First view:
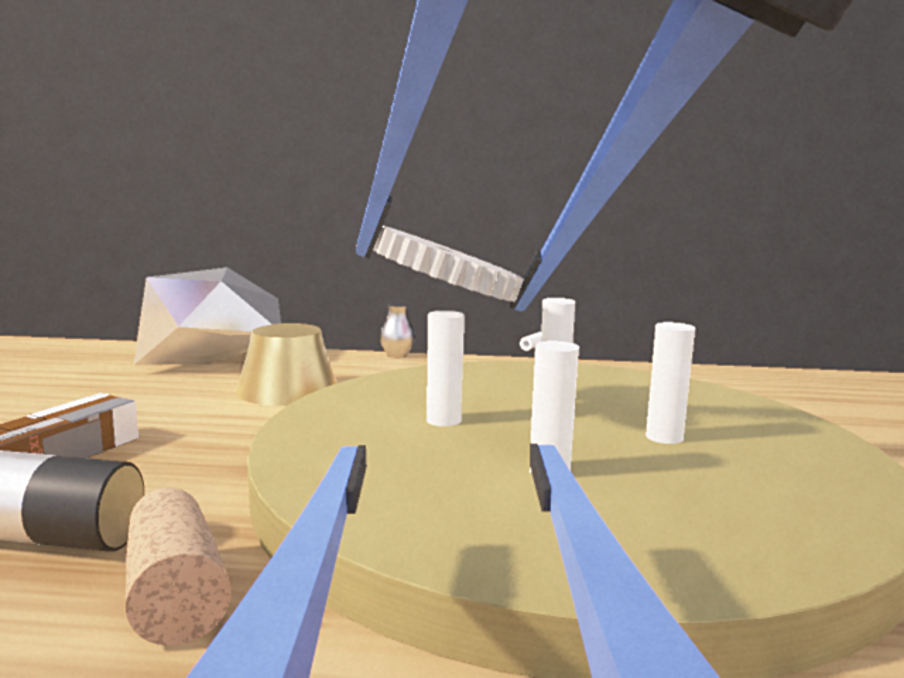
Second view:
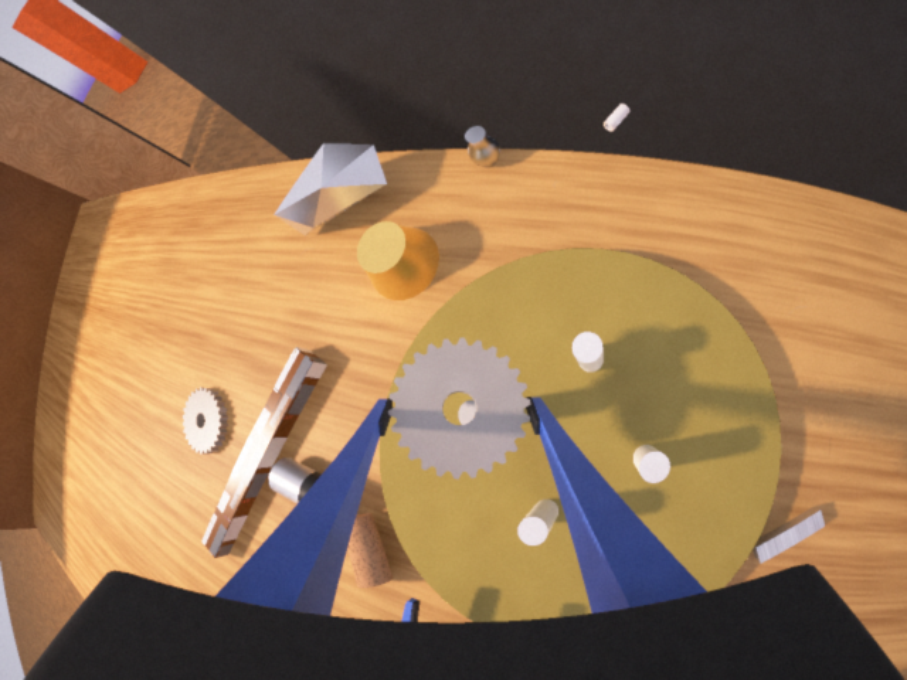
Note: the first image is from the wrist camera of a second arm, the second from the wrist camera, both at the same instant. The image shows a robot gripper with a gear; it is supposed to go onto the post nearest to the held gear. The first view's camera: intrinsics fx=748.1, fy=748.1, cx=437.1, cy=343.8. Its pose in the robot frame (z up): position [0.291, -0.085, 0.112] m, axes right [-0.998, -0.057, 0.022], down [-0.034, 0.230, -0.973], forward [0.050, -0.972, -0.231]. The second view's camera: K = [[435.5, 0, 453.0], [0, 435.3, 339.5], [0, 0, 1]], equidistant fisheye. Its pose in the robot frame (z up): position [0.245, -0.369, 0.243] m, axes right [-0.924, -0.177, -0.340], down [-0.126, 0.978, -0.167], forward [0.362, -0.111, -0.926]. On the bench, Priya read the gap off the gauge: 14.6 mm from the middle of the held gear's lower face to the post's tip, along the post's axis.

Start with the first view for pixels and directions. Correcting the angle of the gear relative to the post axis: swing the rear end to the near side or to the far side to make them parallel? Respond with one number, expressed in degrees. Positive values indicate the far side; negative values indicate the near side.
-4
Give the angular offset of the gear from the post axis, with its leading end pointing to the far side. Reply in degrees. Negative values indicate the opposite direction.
-4
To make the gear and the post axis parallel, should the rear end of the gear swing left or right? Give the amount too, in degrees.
19° left
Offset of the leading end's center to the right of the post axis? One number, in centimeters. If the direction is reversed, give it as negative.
-0.12
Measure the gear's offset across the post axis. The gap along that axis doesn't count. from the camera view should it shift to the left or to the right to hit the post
to the right
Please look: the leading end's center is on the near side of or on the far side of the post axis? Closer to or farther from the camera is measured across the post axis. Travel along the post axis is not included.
Far side
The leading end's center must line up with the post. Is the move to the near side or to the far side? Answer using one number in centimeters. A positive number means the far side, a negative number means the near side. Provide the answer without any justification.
-0.21
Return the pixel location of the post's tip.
(446, 314)
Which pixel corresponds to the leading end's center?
(444, 274)
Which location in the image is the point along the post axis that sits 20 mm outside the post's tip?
(447, 260)
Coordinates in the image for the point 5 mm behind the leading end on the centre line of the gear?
(448, 261)
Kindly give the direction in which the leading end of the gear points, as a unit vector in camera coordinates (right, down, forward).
[-0.34, 0.93, 0.16]
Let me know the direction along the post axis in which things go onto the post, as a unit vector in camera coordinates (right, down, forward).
[-0.02, 0.97, 0.23]
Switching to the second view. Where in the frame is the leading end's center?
(459, 408)
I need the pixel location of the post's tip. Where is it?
(472, 414)
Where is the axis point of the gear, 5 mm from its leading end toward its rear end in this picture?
(459, 408)
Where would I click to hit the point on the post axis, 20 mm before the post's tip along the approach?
(457, 414)
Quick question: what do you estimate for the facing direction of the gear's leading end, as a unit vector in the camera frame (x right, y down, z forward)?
[0.01, 0.19, 0.98]
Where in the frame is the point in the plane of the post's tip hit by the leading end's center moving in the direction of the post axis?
(470, 409)
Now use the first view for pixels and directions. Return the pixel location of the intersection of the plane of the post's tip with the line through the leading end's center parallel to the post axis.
(443, 313)
